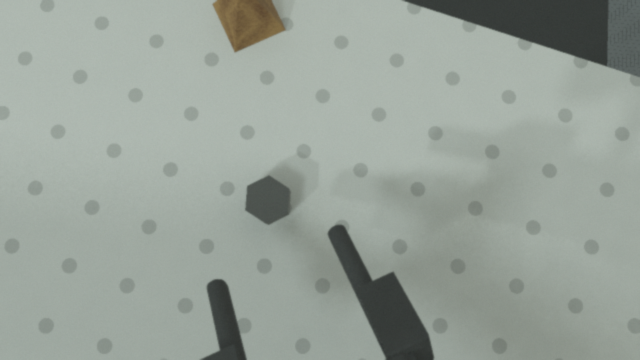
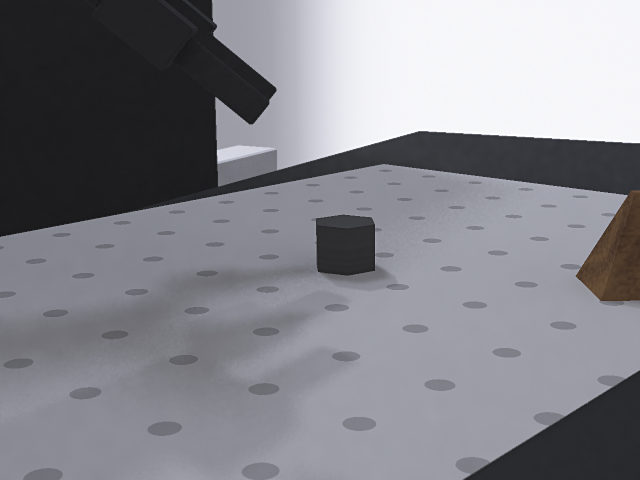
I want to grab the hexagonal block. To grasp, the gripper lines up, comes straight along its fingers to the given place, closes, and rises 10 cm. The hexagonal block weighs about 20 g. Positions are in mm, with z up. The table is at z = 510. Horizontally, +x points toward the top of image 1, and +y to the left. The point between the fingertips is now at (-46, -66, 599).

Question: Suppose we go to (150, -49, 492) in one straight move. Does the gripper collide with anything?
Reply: Yes.
